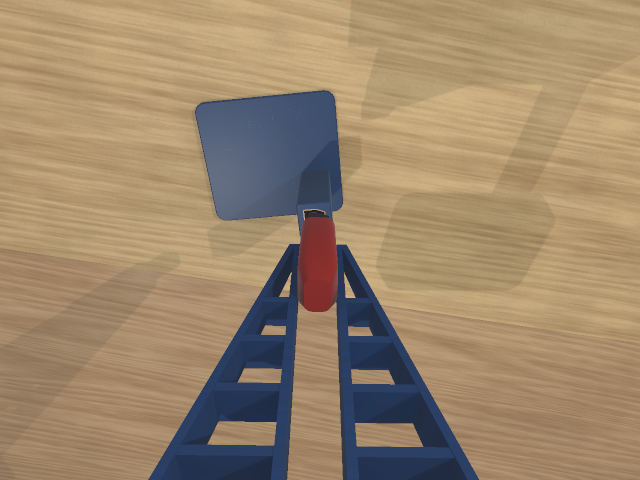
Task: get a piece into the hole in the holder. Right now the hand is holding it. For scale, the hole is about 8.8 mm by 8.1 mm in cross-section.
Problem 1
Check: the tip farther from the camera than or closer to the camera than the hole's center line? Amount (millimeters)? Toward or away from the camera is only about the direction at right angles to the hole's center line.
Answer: closer, 9.3 mm
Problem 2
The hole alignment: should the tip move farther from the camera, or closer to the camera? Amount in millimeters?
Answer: farther, 9.3 mm
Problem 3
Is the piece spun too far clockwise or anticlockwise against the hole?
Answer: clockwise
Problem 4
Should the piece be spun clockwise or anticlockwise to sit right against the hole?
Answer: anticlockwise
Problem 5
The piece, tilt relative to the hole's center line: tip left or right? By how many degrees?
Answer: 0 degrees
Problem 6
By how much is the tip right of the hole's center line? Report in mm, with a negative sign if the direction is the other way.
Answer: +1.3
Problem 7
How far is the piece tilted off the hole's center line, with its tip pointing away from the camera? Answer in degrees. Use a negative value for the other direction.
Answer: +1
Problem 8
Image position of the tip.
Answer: (318, 223)
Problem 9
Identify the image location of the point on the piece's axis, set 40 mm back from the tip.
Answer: (317, 280)
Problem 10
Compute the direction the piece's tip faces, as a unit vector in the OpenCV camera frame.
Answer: [0.00, -0.41, 0.91]
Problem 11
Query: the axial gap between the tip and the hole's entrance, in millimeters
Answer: 24.8 mm
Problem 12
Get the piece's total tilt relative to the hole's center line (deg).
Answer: 1 degree
